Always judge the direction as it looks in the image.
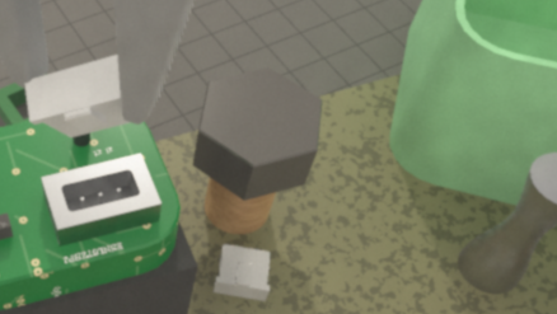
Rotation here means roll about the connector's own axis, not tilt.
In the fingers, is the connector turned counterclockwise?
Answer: yes
